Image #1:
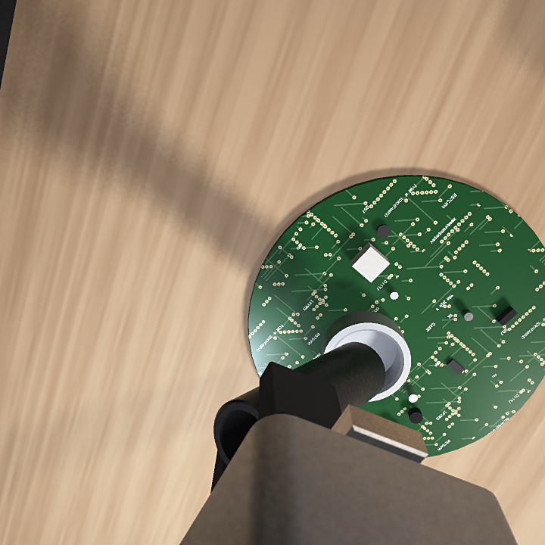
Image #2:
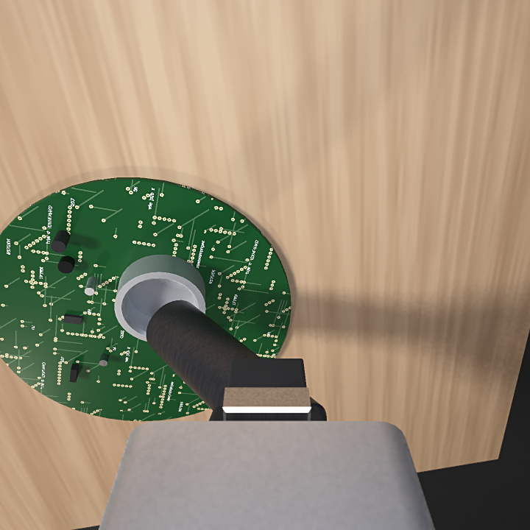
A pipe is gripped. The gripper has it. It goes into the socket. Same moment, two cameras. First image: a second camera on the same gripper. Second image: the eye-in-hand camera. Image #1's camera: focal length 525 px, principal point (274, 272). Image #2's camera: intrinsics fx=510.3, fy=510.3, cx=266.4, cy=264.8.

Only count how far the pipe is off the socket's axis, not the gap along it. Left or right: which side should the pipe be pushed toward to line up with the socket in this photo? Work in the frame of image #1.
right
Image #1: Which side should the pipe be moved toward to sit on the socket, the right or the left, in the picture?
right
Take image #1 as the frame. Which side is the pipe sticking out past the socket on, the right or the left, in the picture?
left
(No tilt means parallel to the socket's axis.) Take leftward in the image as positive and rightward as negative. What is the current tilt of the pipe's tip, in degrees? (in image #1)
-27°
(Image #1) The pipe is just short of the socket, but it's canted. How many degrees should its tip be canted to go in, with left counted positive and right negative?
+27°
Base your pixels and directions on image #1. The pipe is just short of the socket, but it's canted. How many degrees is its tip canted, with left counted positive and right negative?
-27°
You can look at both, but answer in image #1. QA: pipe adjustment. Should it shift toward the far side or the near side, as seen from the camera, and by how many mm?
Far side, 4 mm
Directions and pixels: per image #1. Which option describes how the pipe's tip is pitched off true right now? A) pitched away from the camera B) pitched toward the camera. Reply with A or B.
A
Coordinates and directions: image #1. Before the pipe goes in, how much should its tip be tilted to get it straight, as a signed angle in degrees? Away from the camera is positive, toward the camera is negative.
-18°
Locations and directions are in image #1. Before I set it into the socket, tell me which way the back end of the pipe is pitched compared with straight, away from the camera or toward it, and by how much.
Toward the camera by 18°
